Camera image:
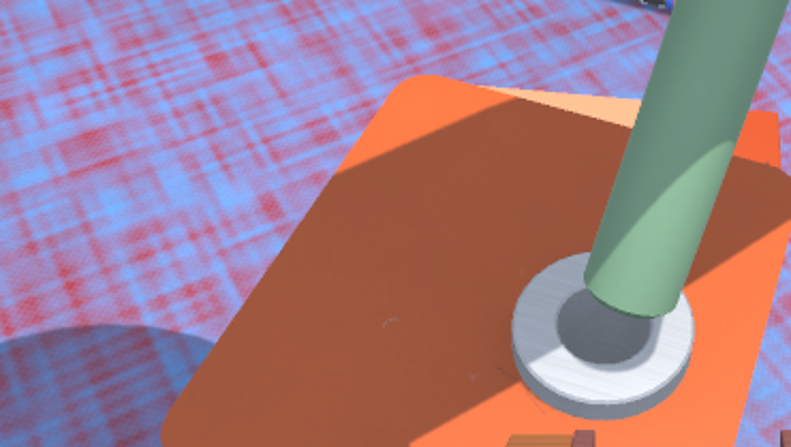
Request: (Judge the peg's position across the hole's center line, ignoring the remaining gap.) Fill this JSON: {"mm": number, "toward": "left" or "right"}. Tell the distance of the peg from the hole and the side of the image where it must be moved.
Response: {"mm": 2.7, "toward": "left"}

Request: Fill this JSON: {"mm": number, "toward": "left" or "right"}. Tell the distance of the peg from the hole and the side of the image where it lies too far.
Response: {"mm": 2.7, "toward": "right"}

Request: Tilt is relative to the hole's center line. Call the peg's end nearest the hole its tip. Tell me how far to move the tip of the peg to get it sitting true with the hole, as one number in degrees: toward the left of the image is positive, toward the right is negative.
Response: -12°

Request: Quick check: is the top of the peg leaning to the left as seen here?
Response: No.

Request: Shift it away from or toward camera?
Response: Away

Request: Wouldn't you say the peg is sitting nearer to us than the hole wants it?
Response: Yes

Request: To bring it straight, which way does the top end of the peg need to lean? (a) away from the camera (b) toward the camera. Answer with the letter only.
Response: b

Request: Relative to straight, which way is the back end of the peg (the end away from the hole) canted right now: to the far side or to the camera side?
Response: Far side

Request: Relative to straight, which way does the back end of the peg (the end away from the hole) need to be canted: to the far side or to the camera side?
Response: Camera side
